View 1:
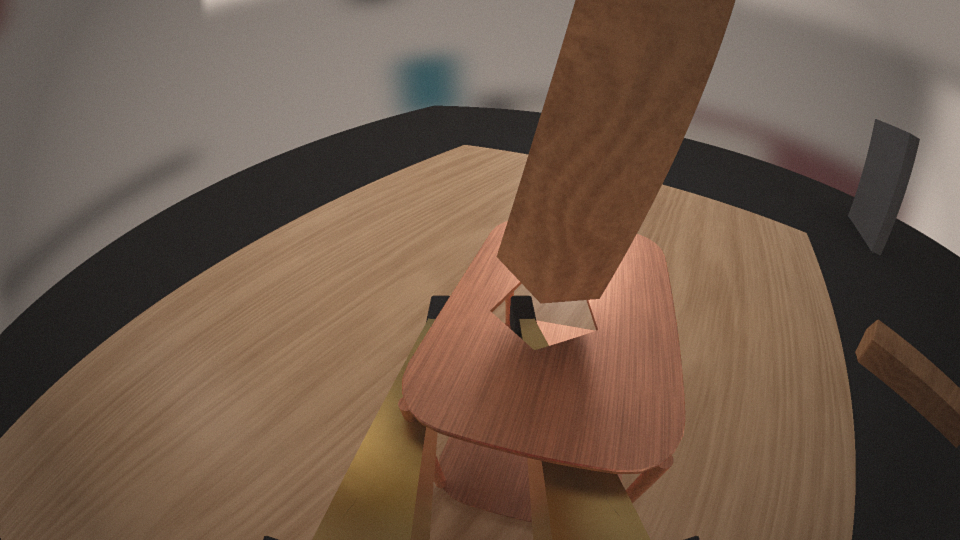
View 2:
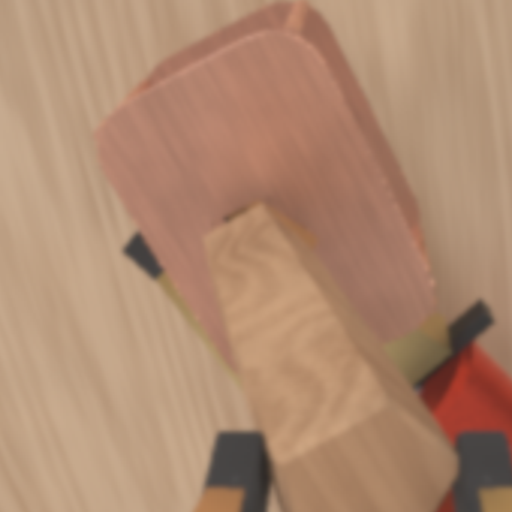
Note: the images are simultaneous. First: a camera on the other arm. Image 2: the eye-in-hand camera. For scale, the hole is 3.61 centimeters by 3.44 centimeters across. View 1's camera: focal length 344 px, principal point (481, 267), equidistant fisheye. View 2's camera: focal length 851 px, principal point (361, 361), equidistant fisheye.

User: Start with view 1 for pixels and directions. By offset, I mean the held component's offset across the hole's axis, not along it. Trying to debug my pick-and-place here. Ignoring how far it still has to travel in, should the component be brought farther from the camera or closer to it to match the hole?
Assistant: Closer
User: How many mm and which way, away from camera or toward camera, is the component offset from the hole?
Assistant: 2.9 mm away from the camera.
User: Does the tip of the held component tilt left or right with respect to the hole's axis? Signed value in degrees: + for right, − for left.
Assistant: -16
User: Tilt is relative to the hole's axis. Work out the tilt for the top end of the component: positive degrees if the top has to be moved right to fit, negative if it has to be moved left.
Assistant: -16°
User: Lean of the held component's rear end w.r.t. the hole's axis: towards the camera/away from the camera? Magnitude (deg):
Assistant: towards, 1 deg
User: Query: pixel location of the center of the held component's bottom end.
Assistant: (550, 270)
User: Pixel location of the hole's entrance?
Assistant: (546, 308)
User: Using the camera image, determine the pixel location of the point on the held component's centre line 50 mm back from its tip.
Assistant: (612, 121)
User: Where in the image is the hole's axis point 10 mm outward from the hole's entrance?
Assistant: (548, 285)
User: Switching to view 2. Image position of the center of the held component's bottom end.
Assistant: (254, 257)
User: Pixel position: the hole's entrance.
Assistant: (262, 247)
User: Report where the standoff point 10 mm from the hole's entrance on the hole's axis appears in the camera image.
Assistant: (260, 260)
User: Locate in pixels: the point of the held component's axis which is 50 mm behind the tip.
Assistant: (280, 312)
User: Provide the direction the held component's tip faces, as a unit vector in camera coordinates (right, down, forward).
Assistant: [-0.25, -0.40, 0.88]
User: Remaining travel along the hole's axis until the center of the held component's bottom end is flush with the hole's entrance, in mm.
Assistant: 13.6 mm
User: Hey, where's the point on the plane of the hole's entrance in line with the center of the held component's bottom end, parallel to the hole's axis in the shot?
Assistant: (258, 240)
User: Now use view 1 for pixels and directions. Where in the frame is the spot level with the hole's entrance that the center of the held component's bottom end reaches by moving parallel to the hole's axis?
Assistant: (547, 303)
